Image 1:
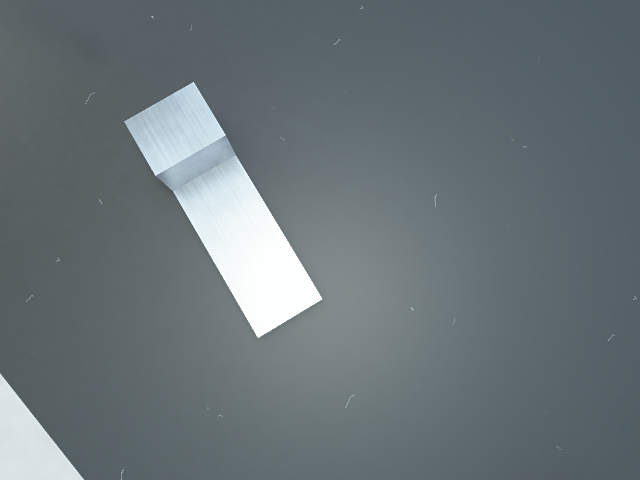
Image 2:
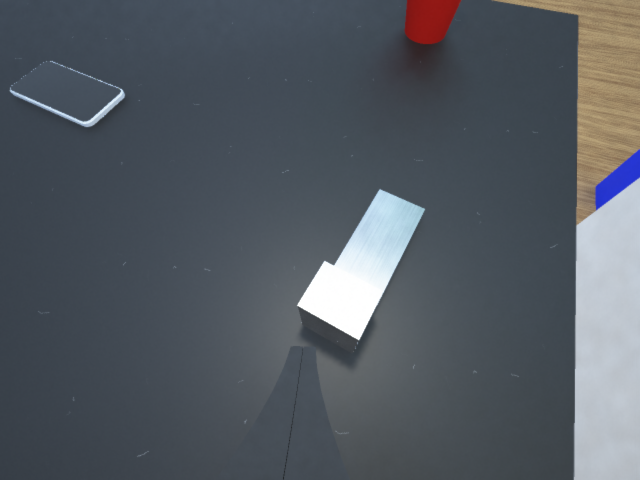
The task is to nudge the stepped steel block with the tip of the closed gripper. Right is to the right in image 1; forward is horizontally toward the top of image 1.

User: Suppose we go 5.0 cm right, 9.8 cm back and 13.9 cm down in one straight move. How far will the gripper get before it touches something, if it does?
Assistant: About 11.8 cm
